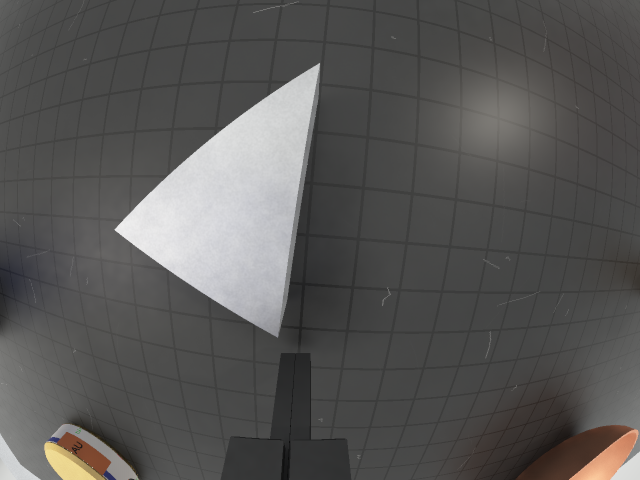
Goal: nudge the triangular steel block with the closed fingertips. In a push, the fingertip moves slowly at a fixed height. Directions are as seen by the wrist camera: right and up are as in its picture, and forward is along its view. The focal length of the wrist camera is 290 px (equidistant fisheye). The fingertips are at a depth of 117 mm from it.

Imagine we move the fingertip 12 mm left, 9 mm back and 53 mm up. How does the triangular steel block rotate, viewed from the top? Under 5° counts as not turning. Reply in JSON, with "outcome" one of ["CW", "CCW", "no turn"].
{"outcome": "CCW"}

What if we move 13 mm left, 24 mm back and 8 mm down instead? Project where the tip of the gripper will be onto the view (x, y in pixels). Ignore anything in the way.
(256, 401)

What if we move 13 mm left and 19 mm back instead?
(258, 377)

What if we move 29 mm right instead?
(364, 358)
